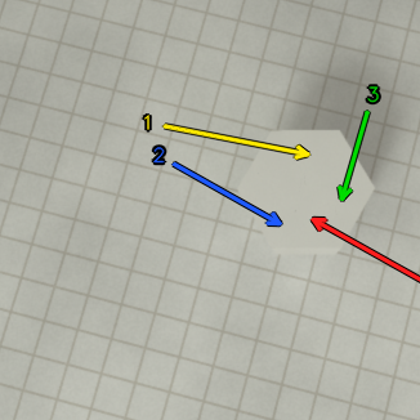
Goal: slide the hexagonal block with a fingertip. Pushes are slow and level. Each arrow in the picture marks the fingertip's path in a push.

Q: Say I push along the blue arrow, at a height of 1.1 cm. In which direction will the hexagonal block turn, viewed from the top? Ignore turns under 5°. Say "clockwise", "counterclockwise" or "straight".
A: counterclockwise
